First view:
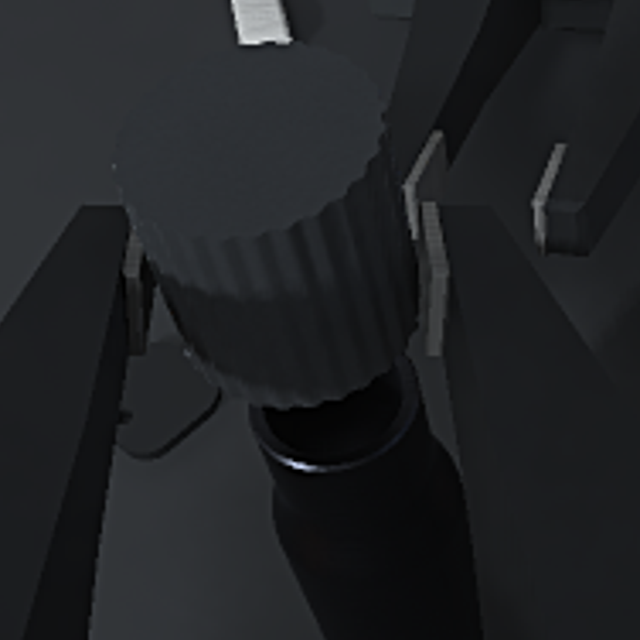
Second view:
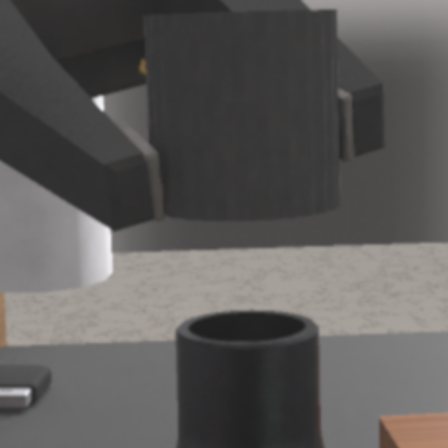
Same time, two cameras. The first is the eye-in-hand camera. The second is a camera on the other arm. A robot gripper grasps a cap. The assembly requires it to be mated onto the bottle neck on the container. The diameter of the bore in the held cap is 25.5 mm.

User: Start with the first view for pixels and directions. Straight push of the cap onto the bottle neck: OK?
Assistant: Yes. It's lined up and straight, so guide it straight on.
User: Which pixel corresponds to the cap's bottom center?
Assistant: x=301, y=307
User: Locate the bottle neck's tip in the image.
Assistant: x=332, y=395
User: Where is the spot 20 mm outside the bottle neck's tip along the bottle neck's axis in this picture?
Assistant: x=303, y=306
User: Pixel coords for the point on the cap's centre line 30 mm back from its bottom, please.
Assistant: x=247, y=138
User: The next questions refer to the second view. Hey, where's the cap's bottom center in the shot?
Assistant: x=245, y=206
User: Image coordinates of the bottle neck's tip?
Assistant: x=246, y=326
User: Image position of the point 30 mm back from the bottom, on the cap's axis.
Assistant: x=240, y=17
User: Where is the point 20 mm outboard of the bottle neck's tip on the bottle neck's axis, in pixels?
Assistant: x=244, y=205
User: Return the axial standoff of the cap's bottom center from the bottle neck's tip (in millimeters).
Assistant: 20 mm
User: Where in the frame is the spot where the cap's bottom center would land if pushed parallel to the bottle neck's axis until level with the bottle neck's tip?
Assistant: x=248, y=326
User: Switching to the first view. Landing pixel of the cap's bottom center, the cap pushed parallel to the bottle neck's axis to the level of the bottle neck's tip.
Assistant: x=330, y=395
